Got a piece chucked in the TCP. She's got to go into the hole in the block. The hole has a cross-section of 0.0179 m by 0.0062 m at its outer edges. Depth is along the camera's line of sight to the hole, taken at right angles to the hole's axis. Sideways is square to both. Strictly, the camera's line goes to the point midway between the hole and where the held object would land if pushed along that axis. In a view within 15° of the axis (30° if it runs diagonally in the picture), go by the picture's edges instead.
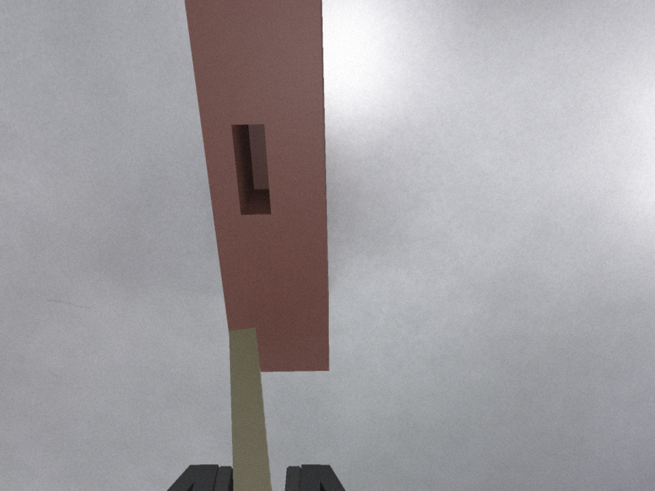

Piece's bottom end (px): [246, 356]
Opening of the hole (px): [252, 171]
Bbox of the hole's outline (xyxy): [231, 124, 271, 214]
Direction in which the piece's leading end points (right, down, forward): [-0.20, -0.59, 0.79]
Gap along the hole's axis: 9.1 mm
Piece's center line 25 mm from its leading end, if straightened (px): [219, 456]
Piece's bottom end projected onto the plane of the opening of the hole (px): [252, 331]
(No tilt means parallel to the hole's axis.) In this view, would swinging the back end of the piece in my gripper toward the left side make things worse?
No
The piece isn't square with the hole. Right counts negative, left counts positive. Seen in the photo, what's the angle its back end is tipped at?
-15°
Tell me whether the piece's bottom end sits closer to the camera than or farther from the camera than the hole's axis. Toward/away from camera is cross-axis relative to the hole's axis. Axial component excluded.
Farther
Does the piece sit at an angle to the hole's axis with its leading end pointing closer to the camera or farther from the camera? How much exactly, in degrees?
Closer, 8°
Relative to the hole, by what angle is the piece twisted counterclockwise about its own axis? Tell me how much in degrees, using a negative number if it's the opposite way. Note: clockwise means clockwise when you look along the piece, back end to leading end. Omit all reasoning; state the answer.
-1
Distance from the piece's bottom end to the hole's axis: 37.4 mm
